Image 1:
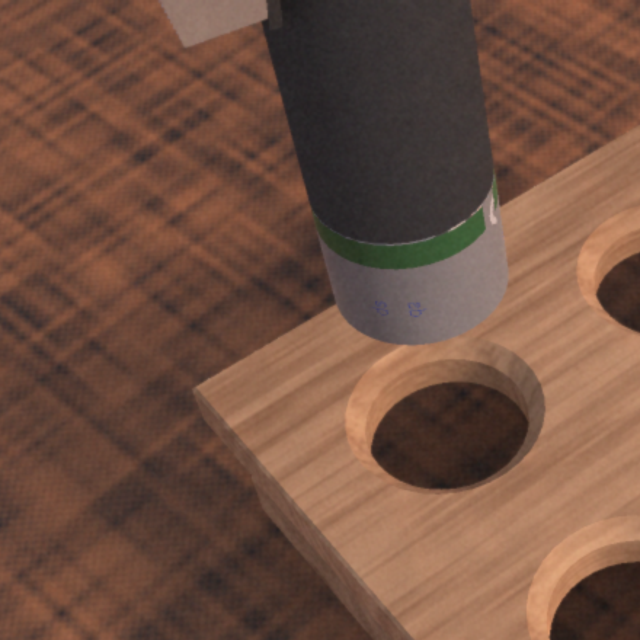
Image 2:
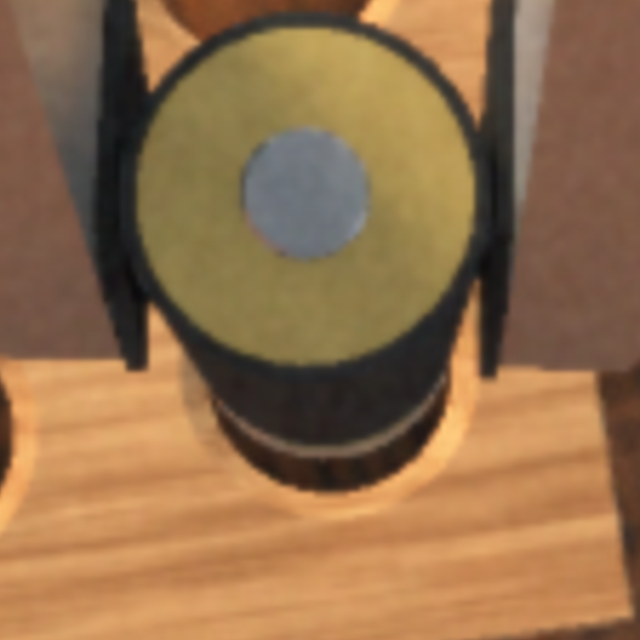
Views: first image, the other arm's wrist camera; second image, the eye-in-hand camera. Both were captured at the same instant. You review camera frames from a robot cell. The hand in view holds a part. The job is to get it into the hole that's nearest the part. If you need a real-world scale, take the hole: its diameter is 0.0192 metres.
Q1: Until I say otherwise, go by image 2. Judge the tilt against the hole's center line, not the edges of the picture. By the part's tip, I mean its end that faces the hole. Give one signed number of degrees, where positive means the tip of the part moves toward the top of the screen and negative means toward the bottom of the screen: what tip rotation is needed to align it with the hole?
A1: -2
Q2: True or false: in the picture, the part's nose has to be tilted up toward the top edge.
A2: False
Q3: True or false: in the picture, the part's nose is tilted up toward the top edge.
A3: True
